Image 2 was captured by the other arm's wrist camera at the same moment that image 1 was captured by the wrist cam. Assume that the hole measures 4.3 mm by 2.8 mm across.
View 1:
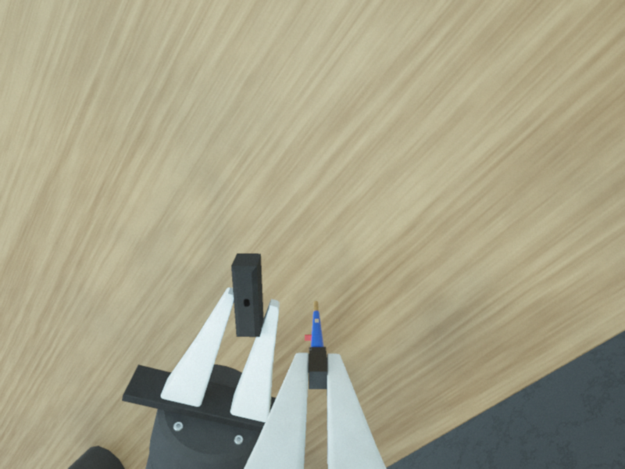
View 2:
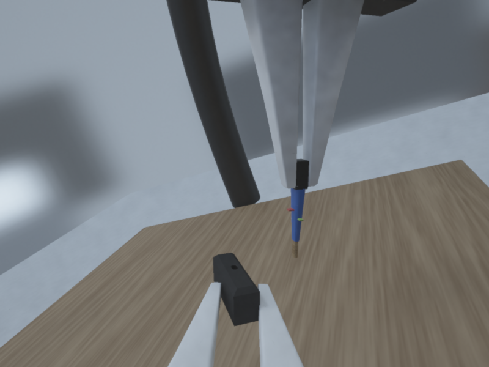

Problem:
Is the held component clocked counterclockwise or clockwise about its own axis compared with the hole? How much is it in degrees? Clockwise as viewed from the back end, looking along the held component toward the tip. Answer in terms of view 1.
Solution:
Hard to tell from this view: probably between 27° clockwise and 6° counterclockwise. I'd look again from closer, or from another side.
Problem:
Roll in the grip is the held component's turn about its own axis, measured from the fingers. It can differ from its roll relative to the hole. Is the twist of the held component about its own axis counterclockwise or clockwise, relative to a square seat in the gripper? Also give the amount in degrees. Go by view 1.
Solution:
Unclear from this view: probably between 12° clockwise and 22° counterclockwise. A closer look or another angle would help.
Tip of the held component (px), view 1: (315, 304)
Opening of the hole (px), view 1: (246, 303)
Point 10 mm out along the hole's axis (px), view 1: (242, 315)
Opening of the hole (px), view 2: (234, 267)
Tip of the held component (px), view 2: (294, 256)
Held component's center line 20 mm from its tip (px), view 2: (296, 218)
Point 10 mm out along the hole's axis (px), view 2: (234, 247)
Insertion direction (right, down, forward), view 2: [0.01, 0.98, 0.22]
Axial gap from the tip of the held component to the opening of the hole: 0 mm
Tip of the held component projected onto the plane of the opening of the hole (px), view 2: (294, 256)
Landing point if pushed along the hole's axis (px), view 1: (315, 304)
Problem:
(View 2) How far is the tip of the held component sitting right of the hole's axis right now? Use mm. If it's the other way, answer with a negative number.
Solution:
30
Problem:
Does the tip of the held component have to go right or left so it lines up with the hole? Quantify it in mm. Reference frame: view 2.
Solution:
30 mm left
